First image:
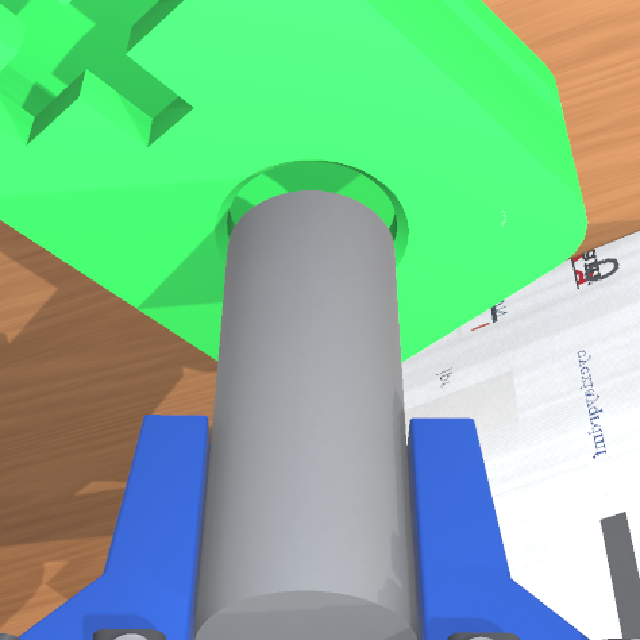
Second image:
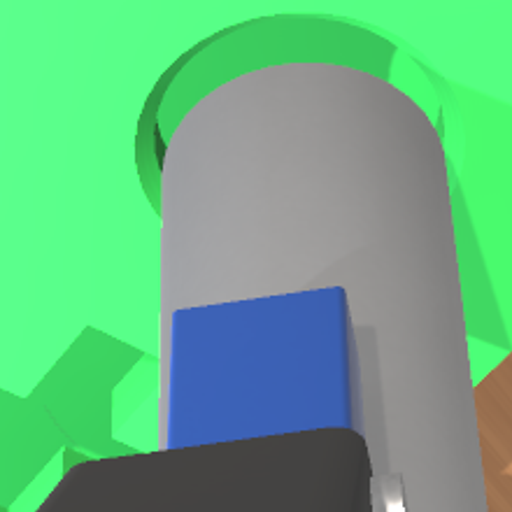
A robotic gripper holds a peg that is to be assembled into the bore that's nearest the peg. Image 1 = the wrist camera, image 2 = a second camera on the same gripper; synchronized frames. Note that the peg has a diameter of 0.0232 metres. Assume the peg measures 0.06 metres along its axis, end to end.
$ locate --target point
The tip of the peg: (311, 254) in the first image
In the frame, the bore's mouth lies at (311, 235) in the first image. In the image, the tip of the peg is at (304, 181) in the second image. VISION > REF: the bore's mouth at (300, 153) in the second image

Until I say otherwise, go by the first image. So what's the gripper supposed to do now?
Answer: It's lined up and straight, so push it straight in.
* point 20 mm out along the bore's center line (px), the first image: (309, 340)
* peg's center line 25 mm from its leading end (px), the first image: (309, 393)
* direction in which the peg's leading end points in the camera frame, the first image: [0.00, -0.70, 0.72]
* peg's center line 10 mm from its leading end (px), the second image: (308, 263)
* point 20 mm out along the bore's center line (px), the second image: (308, 320)
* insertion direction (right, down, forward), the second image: [-0.03, -0.78, 0.62]
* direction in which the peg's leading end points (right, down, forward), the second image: [-0.03, -0.78, 0.63]
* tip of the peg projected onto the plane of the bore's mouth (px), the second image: (303, 153)
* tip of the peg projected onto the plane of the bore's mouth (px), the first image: (311, 236)
